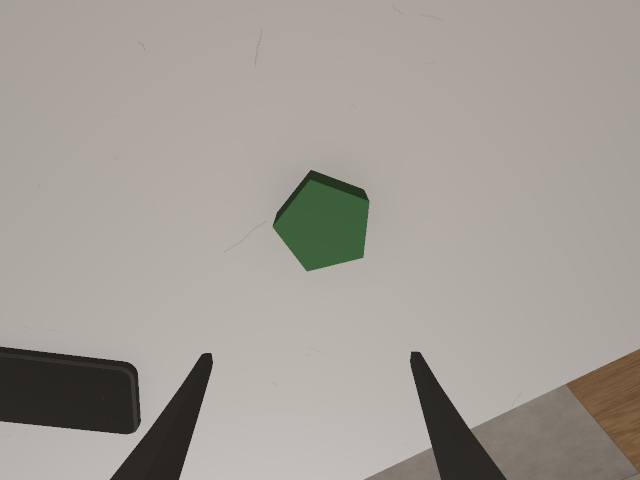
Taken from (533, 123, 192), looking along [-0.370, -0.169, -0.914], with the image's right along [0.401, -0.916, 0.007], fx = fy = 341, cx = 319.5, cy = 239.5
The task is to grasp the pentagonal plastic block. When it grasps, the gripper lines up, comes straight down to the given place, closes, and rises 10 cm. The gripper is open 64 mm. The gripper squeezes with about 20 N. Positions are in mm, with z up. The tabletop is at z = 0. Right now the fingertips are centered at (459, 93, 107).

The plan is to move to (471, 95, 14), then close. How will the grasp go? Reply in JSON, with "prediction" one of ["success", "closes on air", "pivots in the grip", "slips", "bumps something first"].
{"prediction": "success"}

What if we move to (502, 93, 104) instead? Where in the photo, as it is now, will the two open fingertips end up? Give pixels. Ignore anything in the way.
(258, 242) and (482, 241)

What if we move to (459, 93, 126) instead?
(192, 407) and (427, 406)

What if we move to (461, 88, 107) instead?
(228, 359) and (425, 358)

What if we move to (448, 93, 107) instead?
(202, 382) and (393, 380)

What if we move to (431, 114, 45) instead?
(189, 297) and (315, 296)

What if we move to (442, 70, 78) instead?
(271, 353) and (419, 352)

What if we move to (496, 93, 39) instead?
(275, 196) and (412, 195)

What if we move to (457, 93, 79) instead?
(230, 310) and (390, 309)
